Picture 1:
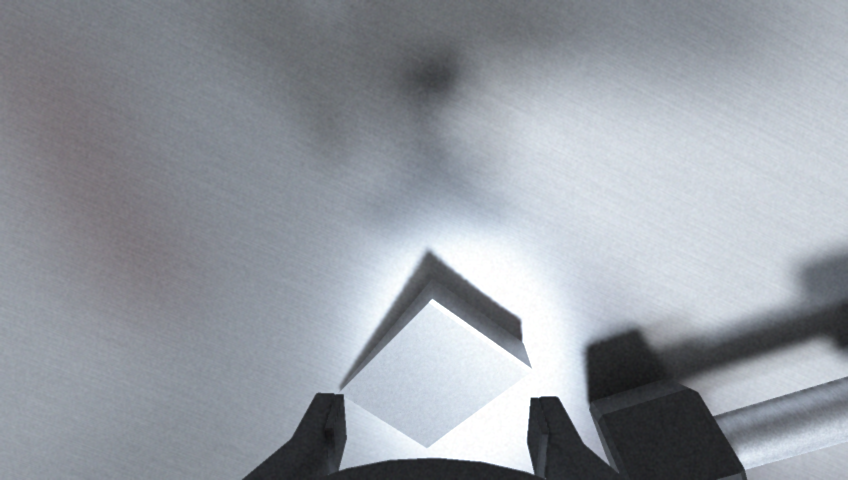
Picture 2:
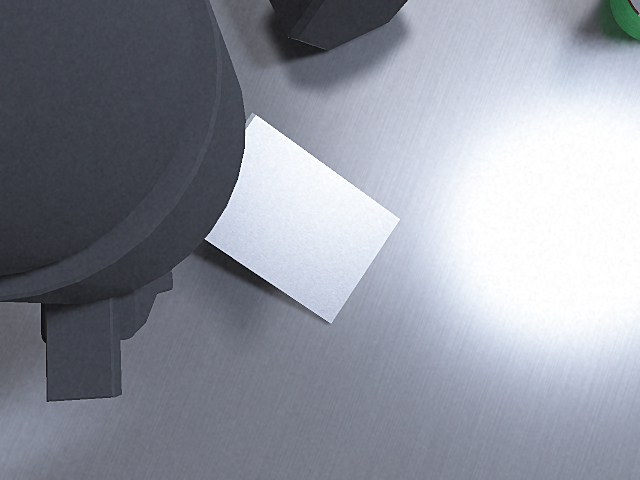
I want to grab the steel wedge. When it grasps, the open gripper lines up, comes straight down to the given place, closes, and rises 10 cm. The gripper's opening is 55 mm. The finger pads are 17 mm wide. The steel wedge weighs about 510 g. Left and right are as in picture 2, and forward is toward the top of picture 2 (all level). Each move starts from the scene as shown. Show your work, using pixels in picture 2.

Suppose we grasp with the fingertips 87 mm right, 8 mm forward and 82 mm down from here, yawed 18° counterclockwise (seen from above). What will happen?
Open fingertips: [361, 148] and [405, 257]
Their height above the table: 11 mm
Way in: clear.
Between the pads: nothing. They close 2 mm short of it.
Answer: The fingers miss it, and close on air.

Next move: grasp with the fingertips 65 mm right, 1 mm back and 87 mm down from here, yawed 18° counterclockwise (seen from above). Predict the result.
Open fingertips: [314, 168] and [357, 276]
Their height above the table: 6 mm
Way in: a finger hits the steel wedge at [291, 151].
Answer: A finger hits the steel wedge on the way in.
